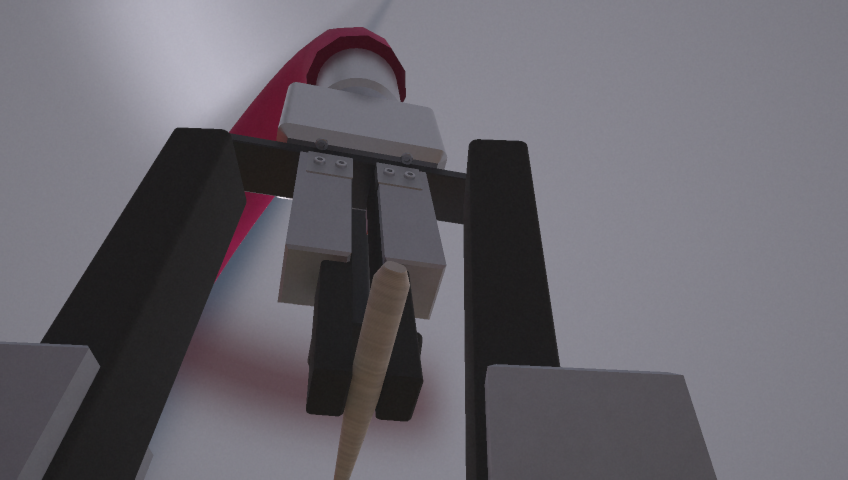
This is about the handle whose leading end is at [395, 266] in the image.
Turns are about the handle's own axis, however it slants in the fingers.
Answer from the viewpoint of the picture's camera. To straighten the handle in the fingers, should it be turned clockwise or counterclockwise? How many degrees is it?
Counterclockwise, 22°

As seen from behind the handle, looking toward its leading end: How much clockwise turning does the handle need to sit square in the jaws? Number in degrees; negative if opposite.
22

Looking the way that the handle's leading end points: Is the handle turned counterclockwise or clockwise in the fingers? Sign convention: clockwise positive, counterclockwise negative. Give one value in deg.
-22

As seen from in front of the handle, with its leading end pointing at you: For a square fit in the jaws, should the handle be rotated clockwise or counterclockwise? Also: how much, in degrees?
Counterclockwise, 22°
